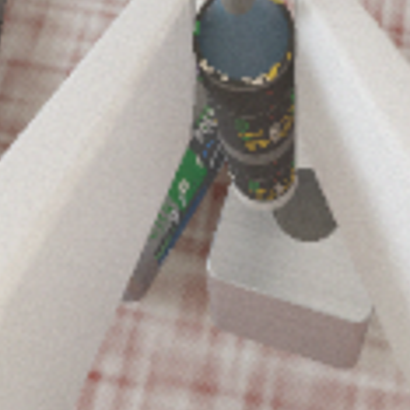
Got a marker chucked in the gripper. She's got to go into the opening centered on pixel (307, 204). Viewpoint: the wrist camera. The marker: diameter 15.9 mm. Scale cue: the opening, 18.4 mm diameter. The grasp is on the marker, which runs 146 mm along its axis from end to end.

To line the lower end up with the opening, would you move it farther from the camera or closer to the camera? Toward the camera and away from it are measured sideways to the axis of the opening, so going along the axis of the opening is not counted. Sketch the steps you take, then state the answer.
Lower end at (264, 177), opening at (307, 204)
Gap along the axis ≈ 11.0 mm
Pushed straight in, it lands at (264, 193)
Its miss has a component of 6.5 px farther from the camera
Scale that way ≈ 4.0 px/mm
Offset = 6.5 / 4.0 = 1.6 mm
Answer: closer
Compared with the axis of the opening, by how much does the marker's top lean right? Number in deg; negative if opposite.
-1
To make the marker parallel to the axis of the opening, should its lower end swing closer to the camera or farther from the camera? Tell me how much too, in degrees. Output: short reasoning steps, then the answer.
If it were straight, the marker would be seen about 21° from end-on
It's seen about 10° from end-on
Its top leans 21 - 10 = 11° closer to the camera, so its lower end points farther from the camera
Answer: closer, 11 deg
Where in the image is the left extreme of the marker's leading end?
(236, 174)
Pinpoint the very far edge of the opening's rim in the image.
(310, 168)
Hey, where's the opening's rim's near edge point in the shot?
(305, 241)
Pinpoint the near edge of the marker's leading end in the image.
(262, 206)
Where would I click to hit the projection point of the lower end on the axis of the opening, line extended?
(309, 188)
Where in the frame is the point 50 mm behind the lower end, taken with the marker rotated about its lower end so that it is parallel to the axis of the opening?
(267, 88)
